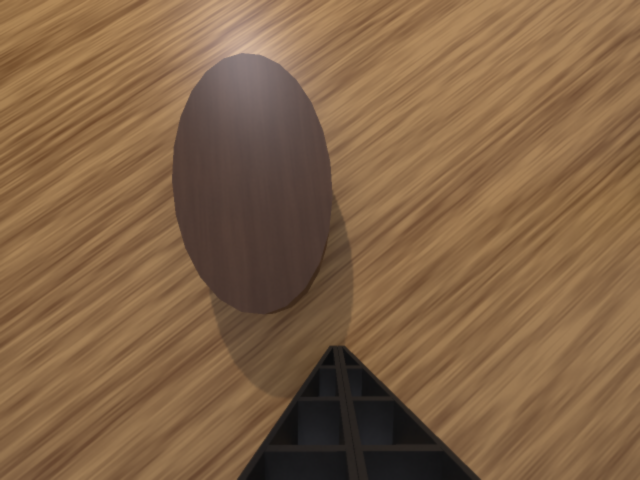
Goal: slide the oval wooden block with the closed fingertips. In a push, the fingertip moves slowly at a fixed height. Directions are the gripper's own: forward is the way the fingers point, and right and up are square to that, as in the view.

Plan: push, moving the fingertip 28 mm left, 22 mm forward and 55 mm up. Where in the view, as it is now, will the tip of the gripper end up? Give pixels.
(283, 242)

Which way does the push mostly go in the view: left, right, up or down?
up

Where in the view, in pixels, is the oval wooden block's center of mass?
(258, 185)

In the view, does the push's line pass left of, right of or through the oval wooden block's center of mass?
Through it

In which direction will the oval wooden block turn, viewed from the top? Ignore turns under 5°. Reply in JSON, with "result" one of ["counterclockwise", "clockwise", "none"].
{"result": "none"}

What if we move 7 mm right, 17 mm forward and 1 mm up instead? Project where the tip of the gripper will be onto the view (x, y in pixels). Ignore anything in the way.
(348, 341)
